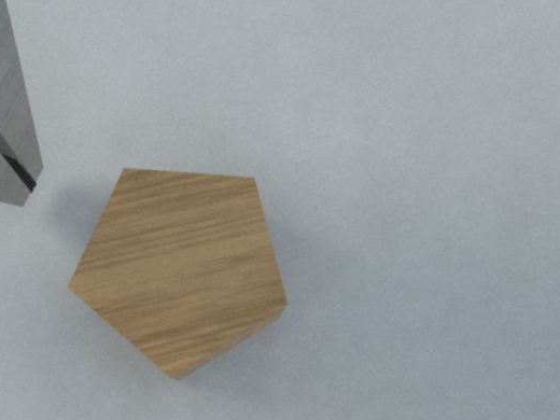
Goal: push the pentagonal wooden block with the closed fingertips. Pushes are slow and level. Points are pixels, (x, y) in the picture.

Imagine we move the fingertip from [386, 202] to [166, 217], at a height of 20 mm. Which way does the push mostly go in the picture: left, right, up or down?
left

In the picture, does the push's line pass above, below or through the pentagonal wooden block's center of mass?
Above it

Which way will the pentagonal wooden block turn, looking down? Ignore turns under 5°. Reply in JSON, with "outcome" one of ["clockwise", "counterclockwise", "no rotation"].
{"outcome": "counterclockwise"}
